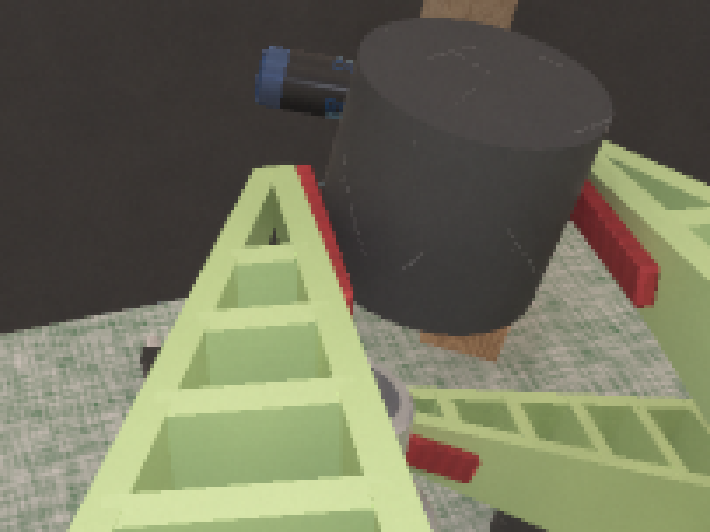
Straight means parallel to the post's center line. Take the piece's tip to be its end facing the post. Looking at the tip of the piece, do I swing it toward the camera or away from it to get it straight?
Toward
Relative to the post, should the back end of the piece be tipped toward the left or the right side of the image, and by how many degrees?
Toward the left side, 6 degrees
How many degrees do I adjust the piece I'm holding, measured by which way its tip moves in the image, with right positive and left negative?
6°
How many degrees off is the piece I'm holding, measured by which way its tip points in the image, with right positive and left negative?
-6°
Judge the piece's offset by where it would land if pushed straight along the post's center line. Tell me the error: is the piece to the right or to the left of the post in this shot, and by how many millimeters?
To the right, 7.9 millimeters
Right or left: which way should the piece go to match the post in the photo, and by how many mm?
Left, 7.9 mm
